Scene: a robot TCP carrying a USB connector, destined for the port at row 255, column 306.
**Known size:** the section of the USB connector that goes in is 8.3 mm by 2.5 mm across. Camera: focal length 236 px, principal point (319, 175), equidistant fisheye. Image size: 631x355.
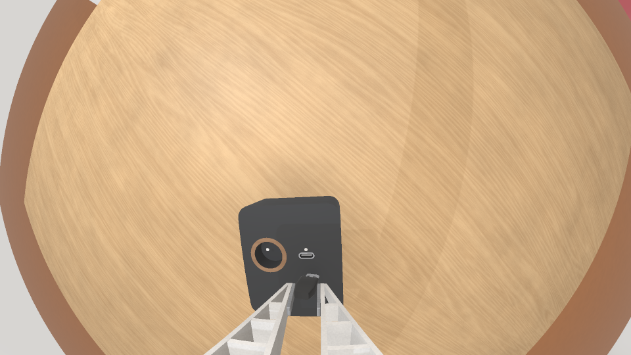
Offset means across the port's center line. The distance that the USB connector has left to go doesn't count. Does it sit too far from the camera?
Yes.
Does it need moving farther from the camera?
No.
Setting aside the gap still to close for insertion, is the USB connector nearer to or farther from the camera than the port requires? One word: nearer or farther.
farther
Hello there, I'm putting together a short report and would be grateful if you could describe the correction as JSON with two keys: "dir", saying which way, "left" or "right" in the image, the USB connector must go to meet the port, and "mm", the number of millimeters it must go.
{"dir": "left", "mm": 7.5}
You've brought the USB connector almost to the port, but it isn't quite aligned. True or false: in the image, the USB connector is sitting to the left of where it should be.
False
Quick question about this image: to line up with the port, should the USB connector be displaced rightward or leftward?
It should be displaced leftward.
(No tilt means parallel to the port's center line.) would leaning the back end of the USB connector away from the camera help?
no
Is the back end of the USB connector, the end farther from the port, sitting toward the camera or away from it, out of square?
Away from it
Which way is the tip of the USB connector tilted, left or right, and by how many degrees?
Right, 8 degrees
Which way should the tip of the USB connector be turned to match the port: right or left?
Left
